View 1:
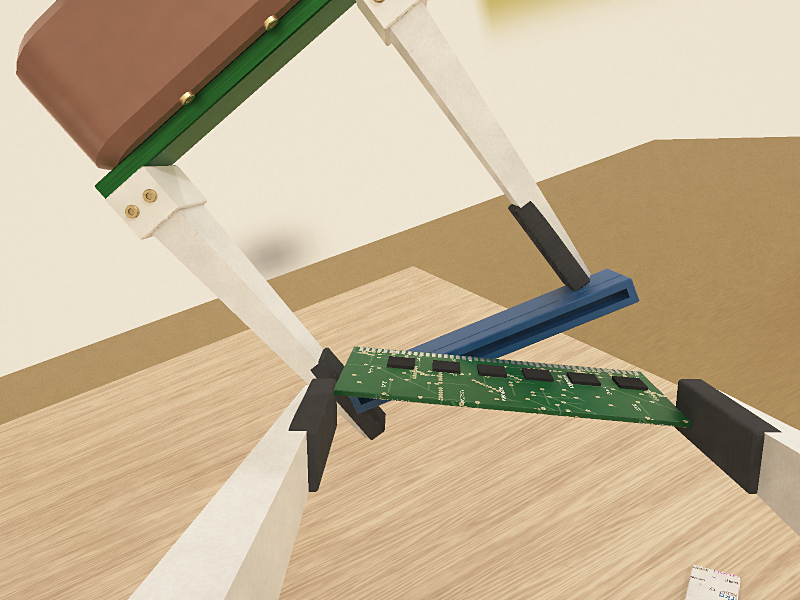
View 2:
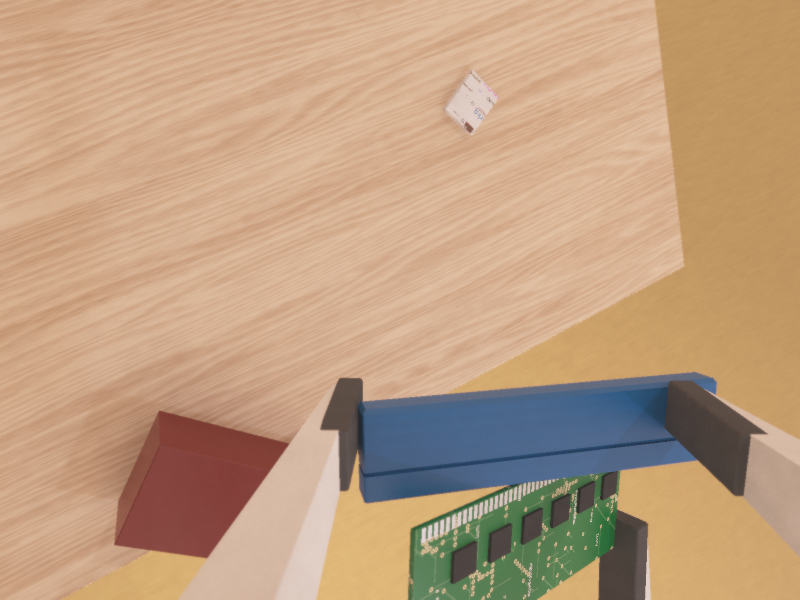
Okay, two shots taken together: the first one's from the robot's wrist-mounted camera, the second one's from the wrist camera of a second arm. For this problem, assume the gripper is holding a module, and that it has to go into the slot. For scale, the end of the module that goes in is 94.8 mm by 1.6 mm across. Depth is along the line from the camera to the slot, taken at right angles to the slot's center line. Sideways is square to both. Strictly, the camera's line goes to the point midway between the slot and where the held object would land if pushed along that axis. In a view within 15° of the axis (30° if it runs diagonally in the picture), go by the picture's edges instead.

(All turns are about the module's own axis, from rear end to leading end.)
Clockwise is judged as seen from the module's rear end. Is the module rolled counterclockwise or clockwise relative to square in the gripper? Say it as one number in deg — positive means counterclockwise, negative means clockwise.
-4

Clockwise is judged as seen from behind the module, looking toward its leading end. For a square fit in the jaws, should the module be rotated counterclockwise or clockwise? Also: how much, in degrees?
Counterclockwise, 4°

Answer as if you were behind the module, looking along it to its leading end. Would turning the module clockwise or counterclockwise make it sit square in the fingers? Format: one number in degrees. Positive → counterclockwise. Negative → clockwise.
4
